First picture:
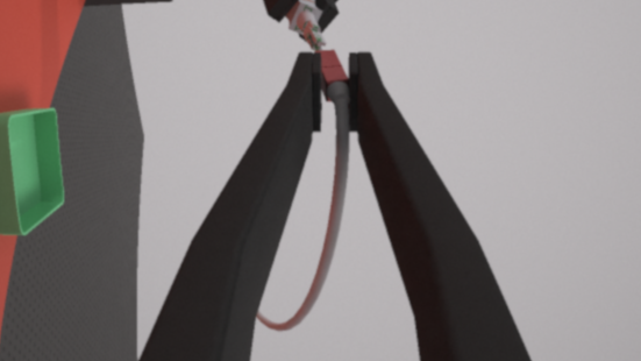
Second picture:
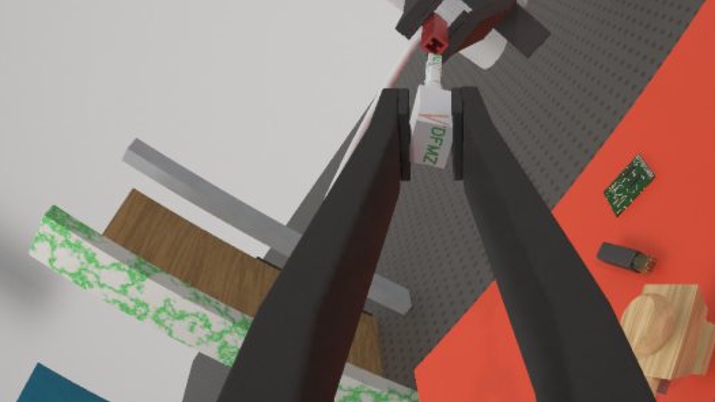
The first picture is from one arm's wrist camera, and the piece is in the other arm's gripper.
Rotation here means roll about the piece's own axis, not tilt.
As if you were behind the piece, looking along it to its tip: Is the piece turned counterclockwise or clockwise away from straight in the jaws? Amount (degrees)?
clockwise, 14°
